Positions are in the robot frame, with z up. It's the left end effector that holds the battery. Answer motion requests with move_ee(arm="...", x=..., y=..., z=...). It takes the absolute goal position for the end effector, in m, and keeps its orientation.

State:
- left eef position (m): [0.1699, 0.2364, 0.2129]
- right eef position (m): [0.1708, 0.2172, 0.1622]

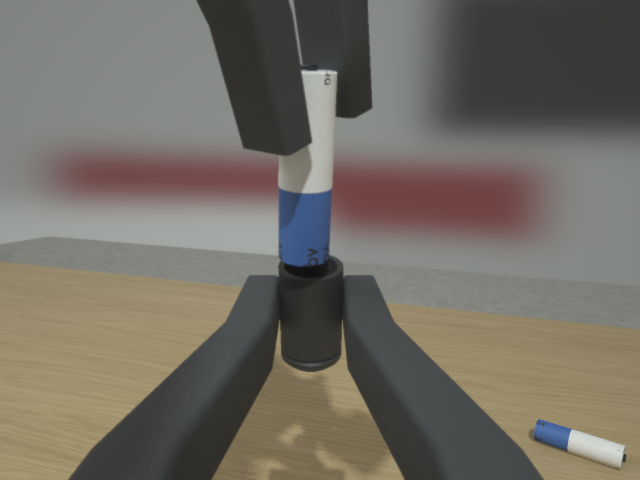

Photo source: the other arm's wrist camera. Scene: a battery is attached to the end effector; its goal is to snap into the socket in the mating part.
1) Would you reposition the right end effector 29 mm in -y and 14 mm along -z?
move_ee(arm="right", x=0.1708, y=0.1882, z=0.1482)
